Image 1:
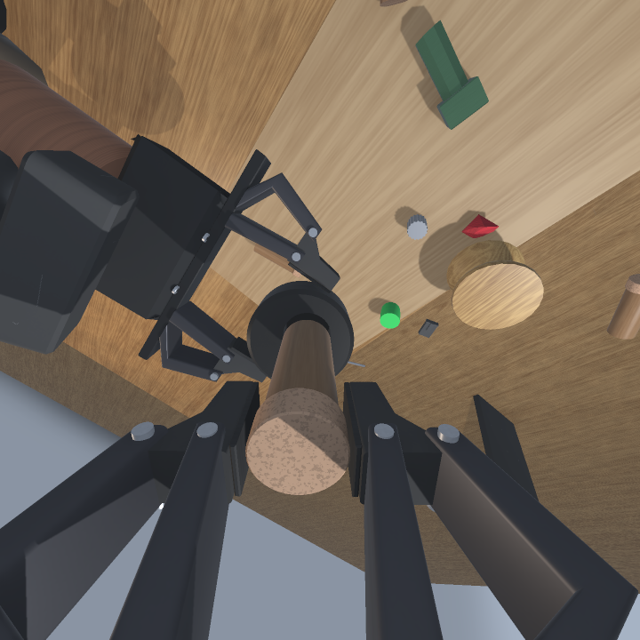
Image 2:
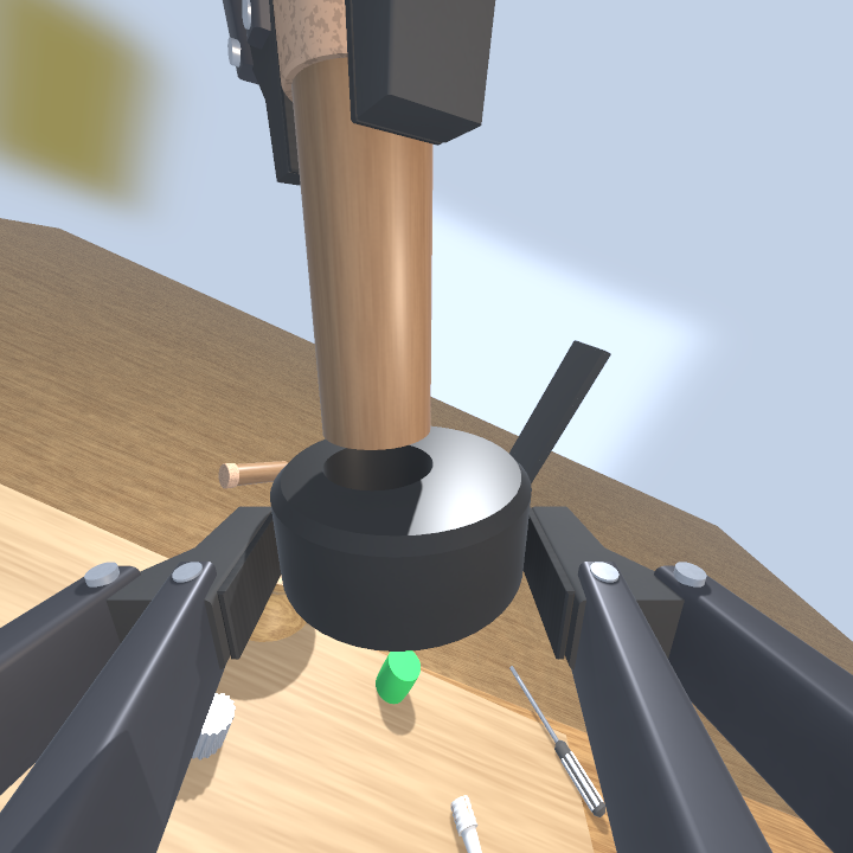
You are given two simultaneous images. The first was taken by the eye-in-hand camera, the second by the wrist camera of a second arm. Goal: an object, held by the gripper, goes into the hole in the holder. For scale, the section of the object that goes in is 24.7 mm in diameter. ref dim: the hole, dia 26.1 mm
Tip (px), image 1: [306, 342]
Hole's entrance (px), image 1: [307, 335]
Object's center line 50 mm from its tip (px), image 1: [302, 401]
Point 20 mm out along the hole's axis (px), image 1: [305, 351]
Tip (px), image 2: [377, 428]
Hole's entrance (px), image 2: [378, 463]
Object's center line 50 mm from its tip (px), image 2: [367, 180]
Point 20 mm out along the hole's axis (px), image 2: [375, 381]
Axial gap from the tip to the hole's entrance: 0.009 m
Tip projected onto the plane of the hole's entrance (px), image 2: [378, 463]
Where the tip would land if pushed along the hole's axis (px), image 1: [307, 335]
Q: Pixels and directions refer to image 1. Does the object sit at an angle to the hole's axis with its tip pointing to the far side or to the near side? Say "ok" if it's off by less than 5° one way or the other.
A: ok
